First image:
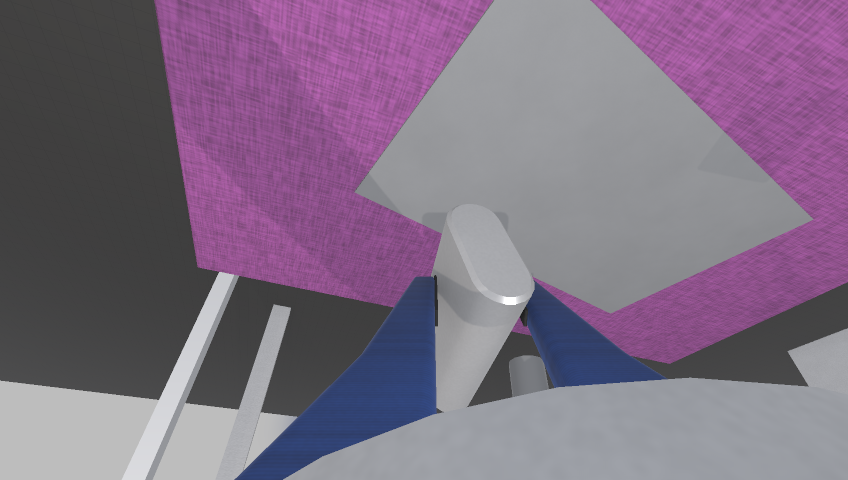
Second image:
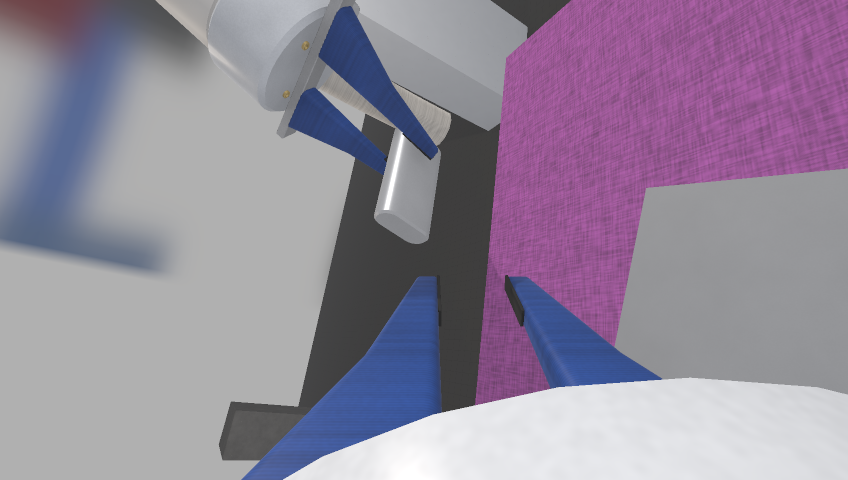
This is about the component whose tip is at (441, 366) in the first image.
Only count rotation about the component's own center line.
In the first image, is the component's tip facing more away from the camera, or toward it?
Away
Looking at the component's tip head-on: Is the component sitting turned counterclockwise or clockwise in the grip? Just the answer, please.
Clockwise
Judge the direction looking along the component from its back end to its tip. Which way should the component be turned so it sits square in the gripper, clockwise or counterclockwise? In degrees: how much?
Clockwise, 16°
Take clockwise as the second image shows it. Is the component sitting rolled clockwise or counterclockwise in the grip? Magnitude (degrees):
Clockwise, 16°
